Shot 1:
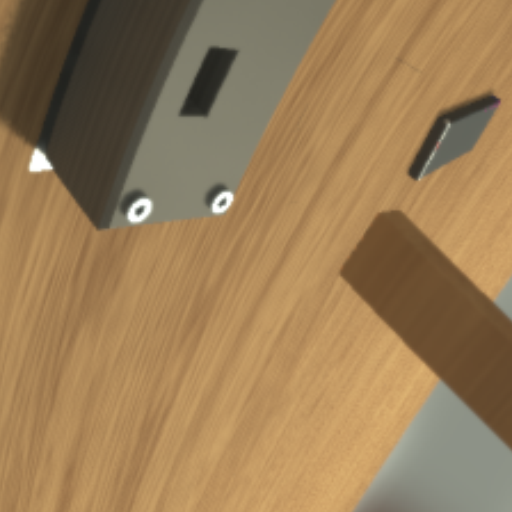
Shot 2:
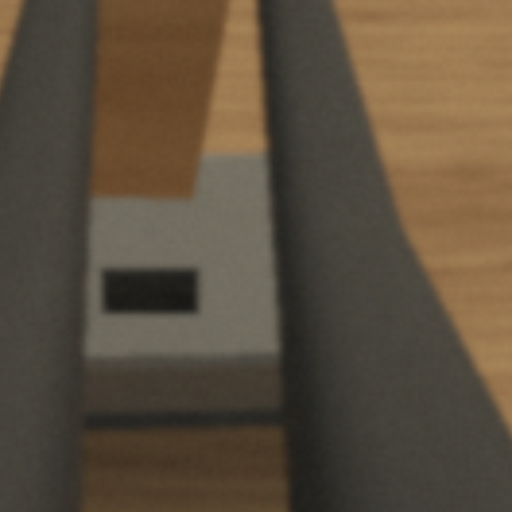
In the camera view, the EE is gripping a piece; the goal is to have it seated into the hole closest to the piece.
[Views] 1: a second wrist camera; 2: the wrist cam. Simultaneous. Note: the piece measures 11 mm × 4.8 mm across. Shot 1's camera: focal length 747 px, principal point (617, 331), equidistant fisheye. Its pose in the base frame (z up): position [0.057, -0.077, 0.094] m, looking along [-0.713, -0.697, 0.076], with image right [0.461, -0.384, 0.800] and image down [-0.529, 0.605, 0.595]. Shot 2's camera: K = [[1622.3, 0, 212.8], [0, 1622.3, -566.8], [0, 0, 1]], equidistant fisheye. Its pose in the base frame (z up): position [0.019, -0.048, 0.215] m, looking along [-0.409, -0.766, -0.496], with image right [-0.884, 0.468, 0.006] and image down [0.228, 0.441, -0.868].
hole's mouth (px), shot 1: (208, 82)
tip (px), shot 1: (367, 239)
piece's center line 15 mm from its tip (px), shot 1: (441, 316)
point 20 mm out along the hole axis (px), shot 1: (278, 149)
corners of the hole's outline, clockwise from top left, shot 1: (210, 46), (238, 50), (207, 116), (179, 115)
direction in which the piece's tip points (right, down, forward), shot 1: [-0.72, -0.69, 0.05]
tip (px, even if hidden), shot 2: (141, 180)
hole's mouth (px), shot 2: (149, 291)
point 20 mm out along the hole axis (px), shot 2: (145, 237)
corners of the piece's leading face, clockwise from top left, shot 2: (93, 162), (188, 164), (189, 197), (92, 195)
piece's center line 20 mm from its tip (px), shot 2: (151, 95)
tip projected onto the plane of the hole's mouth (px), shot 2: (149, 303)
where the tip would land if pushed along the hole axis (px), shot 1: (200, 81)
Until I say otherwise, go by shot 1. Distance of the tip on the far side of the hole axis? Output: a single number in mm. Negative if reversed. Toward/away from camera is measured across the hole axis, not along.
-2
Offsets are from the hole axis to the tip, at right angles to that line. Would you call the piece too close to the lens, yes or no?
Yes
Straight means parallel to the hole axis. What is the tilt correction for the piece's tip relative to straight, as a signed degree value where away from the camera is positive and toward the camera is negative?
+3°
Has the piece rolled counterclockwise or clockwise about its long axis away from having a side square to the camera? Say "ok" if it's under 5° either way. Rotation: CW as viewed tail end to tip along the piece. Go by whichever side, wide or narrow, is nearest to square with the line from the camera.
counterclockwise
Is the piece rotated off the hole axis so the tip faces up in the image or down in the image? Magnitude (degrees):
up, 3°
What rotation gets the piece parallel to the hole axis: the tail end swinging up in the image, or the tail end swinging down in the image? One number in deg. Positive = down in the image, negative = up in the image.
-3
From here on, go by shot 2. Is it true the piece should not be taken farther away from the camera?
No
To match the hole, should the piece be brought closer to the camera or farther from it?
Farther
